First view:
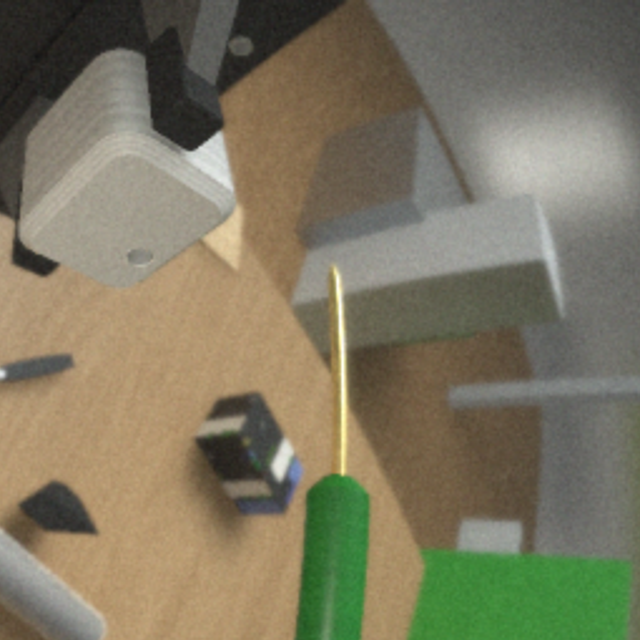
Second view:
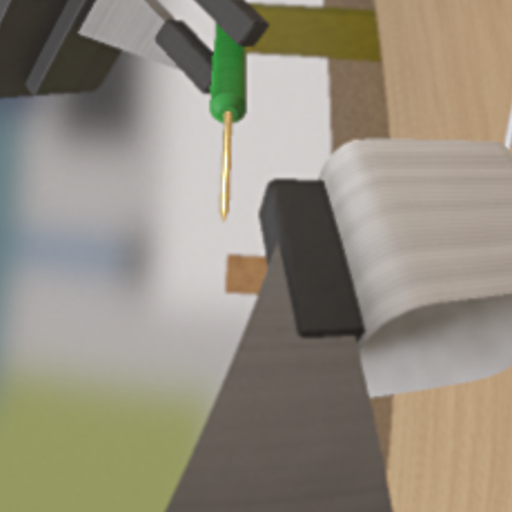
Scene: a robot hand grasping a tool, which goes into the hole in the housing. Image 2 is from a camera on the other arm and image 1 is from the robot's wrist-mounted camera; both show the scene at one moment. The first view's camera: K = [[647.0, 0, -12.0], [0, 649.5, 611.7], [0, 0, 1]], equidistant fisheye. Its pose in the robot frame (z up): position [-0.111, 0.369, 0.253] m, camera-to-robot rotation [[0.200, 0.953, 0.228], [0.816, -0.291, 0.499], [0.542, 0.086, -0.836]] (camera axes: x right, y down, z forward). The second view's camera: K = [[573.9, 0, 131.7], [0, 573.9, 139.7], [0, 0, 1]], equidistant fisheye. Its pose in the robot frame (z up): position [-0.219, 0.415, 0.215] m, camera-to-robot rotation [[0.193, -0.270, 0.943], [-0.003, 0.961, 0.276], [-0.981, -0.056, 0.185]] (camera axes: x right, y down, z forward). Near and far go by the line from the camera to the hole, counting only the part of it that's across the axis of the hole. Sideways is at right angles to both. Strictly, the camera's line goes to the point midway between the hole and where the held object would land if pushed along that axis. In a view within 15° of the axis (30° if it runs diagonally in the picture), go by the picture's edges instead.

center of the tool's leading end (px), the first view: (332, 263)
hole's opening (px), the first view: (140, 257)
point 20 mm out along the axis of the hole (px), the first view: (143, 361)
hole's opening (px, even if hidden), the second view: (407, 216)
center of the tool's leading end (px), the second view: (223, 222)
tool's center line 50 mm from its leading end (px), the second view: (229, 65)
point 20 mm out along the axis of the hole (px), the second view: (369, 129)
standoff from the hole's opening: 9.8 mm
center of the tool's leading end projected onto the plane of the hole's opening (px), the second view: (230, 270)
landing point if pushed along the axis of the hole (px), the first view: (319, 213)
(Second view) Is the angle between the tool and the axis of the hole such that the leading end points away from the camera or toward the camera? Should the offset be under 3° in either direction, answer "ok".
toward
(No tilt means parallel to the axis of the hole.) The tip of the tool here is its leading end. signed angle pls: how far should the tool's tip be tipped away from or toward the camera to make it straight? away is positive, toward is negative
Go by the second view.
+7°
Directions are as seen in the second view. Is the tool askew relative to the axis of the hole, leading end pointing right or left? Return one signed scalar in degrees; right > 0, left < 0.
-8
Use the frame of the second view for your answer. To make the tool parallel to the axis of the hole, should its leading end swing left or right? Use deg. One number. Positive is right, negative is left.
8
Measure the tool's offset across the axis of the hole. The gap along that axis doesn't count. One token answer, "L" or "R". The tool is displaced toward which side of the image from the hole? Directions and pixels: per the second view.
L
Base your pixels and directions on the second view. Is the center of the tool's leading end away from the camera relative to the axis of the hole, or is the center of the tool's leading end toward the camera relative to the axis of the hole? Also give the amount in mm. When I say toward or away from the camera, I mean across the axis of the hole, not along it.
away, 0.1 mm
